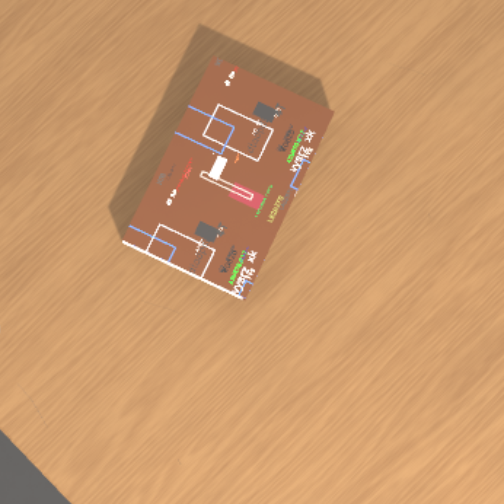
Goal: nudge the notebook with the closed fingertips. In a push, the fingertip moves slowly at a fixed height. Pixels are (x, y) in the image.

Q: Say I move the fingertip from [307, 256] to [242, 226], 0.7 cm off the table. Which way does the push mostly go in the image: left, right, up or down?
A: left

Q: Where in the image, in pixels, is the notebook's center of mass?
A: [228, 177]

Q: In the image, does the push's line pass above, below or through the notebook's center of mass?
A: Below it

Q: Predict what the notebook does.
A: It slides, and turns clockwise by about 15° (seen from above).
